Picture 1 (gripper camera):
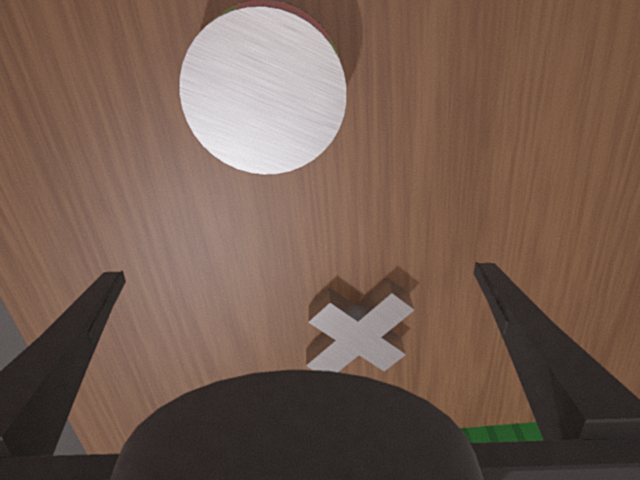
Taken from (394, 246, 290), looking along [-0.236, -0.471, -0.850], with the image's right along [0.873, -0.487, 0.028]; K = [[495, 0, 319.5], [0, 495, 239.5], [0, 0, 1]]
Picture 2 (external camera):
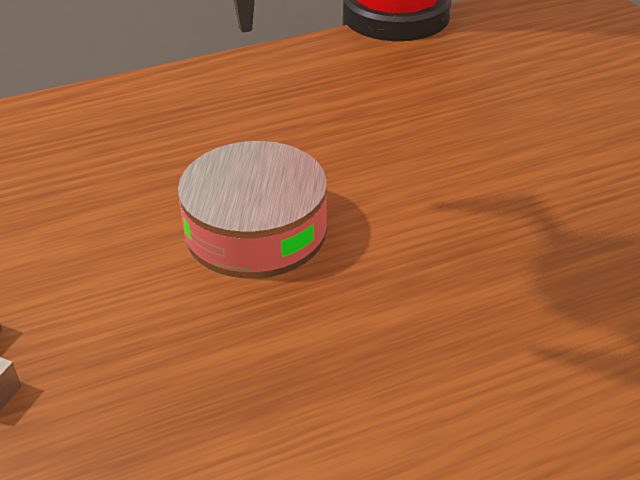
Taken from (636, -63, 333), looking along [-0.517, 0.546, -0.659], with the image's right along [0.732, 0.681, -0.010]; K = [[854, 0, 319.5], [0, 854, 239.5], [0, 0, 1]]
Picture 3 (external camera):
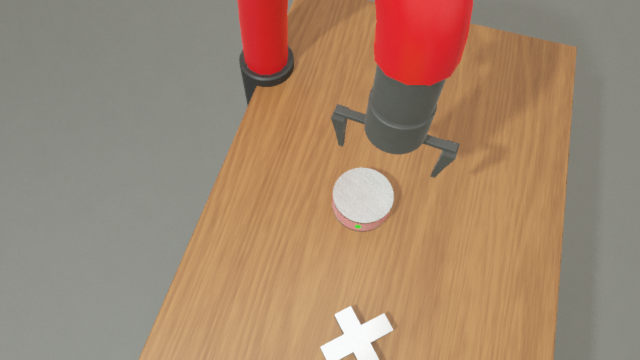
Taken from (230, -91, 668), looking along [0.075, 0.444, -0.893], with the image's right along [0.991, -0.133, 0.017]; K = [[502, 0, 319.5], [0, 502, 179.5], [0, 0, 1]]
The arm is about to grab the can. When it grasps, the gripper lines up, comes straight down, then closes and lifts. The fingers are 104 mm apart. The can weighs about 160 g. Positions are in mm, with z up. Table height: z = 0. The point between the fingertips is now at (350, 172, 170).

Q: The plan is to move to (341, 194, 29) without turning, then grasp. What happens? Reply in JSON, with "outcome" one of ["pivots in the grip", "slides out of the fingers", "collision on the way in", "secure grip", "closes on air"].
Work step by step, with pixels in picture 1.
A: Open fingertips: (166, 95) and (365, 92)
Their height above the table: 29 mm
Way in: clear.
The fingers overlap it by 6 mm from their tips.
Width at the pads: 84 mm
Once gripped, the pads press on it head-on.
Weight: about 160 g
Center of mass: (266, 88), 1 mm horizontally from the middle of where it's gripped
The pads can hold that.
Answer: {"outcome": "secure grip"}
